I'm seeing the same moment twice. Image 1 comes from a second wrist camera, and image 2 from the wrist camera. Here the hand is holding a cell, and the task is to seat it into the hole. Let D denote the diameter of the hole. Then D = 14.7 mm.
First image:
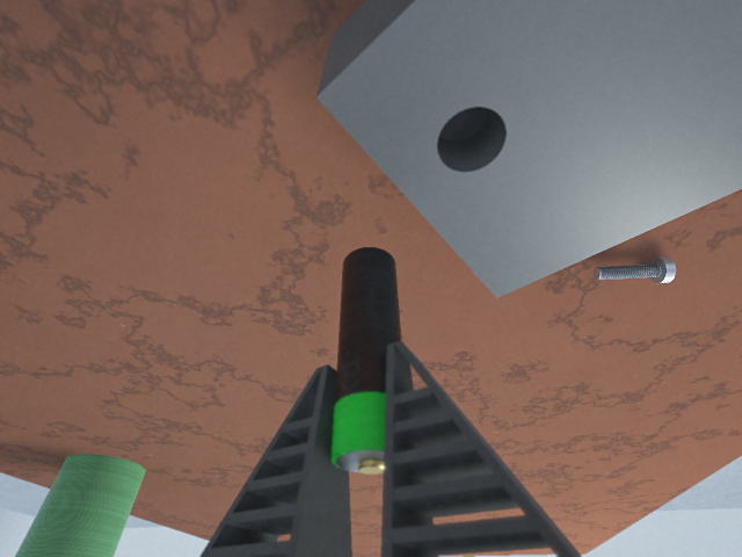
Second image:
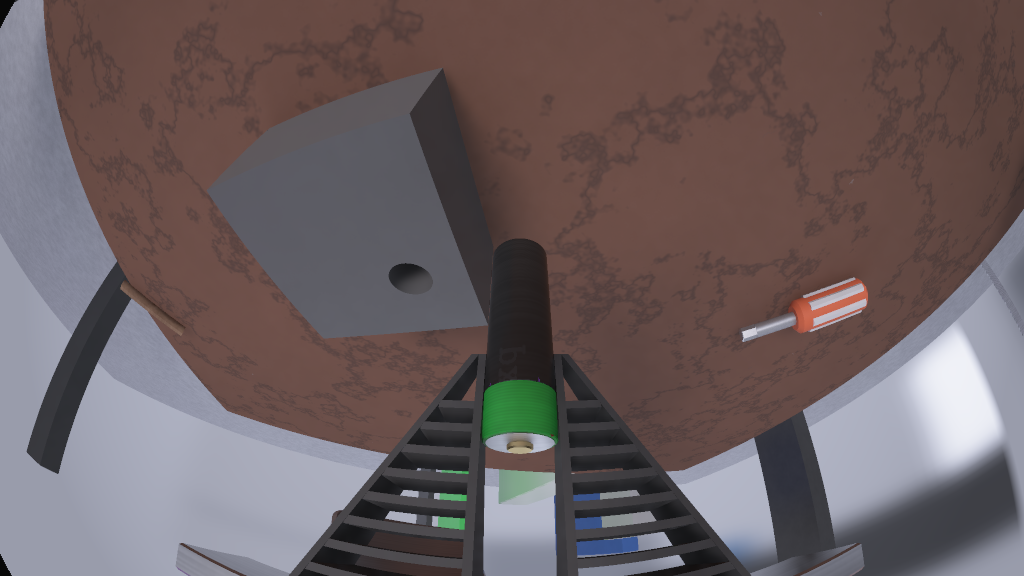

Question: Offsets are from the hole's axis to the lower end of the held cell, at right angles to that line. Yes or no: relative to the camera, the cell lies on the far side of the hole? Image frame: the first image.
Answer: Yes
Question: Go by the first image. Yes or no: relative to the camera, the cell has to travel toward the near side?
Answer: Yes
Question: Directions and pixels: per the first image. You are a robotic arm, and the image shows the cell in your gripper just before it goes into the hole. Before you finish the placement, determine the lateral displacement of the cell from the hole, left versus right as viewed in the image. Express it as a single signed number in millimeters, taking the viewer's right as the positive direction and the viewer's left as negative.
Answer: -27.9 mm
